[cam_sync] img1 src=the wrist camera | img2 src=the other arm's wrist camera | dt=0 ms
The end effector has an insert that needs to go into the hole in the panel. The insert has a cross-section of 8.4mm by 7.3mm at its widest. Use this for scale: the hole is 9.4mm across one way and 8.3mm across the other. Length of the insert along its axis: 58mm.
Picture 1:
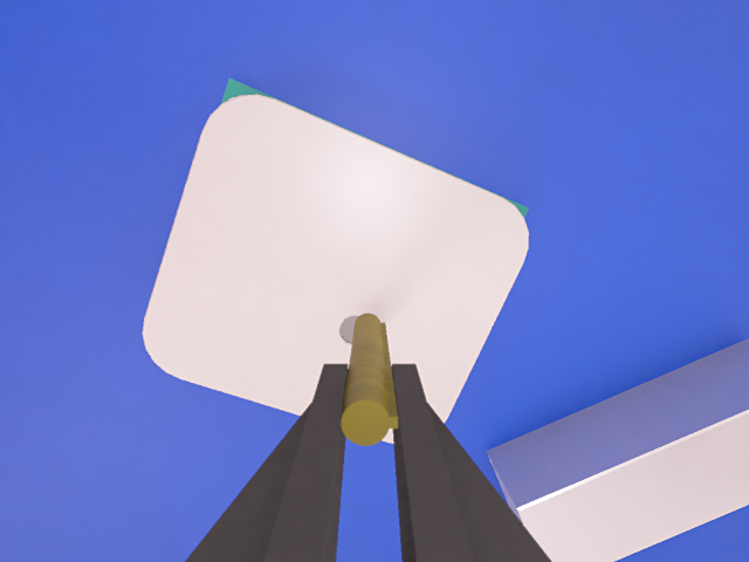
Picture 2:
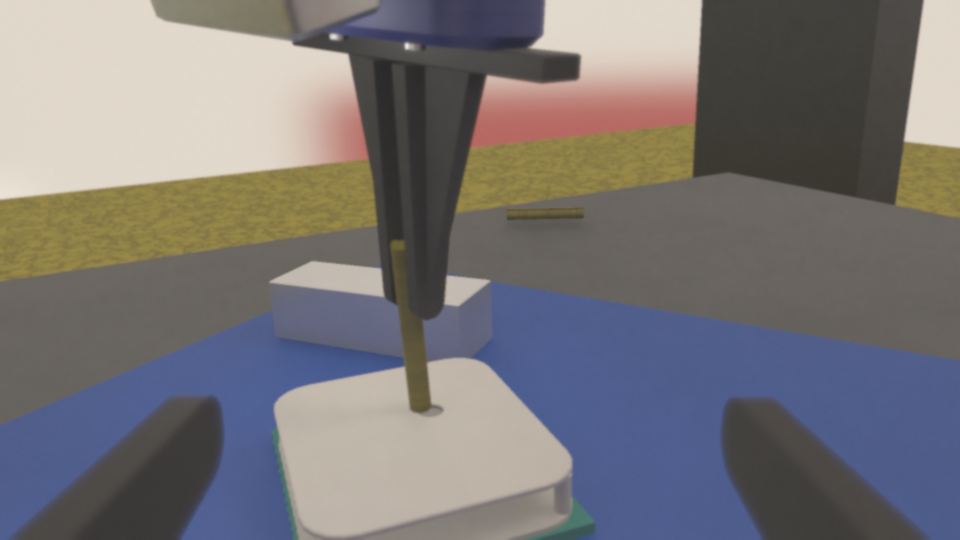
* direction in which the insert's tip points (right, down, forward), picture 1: [-0.01, -0.16, 0.99]
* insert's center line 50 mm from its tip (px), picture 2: [405, 268]
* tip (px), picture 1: [367, 326]
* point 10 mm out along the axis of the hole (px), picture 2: [428, 382]
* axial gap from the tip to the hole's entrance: 0.6 mm
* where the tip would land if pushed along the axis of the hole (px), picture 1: [367, 325]

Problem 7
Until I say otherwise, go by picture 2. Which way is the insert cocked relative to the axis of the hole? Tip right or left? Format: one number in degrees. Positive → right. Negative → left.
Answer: 2

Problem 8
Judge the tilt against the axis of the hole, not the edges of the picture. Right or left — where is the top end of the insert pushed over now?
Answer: It is pushed over to the left.
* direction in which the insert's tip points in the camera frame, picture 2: [0.06, 0.90, 0.43]
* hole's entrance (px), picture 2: [430, 410]
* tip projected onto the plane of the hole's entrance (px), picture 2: [420, 408]
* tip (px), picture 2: [420, 406]

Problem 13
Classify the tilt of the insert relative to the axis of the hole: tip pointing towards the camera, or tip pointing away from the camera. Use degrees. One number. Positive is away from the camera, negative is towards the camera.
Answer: 8

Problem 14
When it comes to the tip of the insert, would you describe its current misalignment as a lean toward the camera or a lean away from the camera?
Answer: Away
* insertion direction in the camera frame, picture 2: [0.04, 0.95, 0.31]
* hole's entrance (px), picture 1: [355, 330]

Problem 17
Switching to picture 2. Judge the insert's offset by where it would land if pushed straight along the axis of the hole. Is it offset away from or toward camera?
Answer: Away

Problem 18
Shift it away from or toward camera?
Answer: Toward
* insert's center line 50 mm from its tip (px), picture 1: [366, 401]

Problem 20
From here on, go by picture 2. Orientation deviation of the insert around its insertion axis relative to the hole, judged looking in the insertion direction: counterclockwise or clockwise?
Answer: counterclockwise

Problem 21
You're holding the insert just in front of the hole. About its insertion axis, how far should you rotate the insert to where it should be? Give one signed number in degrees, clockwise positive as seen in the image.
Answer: +23°

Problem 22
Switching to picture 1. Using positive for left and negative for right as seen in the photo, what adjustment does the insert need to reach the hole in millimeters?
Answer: +3.6 mm
